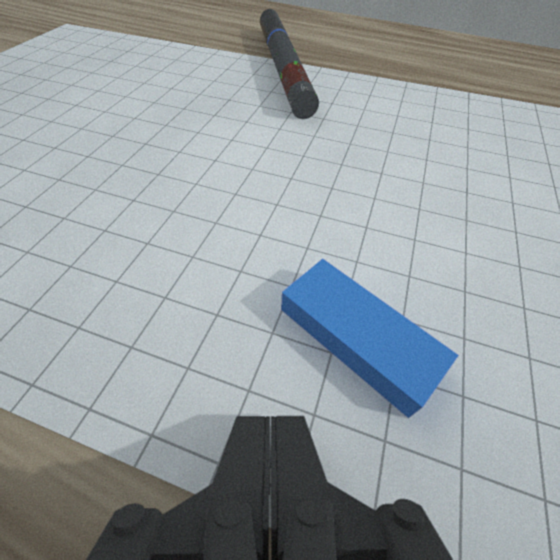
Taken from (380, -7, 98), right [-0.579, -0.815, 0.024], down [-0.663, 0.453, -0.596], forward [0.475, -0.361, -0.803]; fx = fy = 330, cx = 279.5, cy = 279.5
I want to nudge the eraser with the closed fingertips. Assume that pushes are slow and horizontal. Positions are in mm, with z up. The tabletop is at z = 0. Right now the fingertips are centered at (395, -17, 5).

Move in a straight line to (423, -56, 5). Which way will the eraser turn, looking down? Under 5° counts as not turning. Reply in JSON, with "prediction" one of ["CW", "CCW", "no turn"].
{"prediction": "CW"}

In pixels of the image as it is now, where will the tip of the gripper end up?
(317, 290)

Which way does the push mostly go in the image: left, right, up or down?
up

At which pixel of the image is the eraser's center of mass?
(361, 330)

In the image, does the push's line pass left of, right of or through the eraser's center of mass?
Left of it

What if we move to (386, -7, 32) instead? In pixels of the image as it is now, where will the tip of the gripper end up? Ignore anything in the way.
(250, 482)
